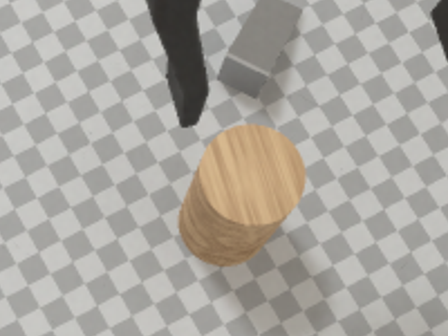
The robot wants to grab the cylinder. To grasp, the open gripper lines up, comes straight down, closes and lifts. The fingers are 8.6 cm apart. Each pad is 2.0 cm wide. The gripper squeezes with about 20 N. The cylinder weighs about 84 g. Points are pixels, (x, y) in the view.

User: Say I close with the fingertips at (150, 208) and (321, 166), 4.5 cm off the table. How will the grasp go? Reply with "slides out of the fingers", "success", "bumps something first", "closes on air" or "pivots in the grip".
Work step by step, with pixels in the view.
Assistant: Way in: clear.
The fingers overlap it by 3.3 cm from their tips.
Width at the pads: 4.7 cm
Once gripped, the pads press on it head-on.
Weight: about 84 g
Center of mass: (236, 200), 0.5 cm horizontally from the middle of where it's gripped
The pads can hold that.
Answer: success
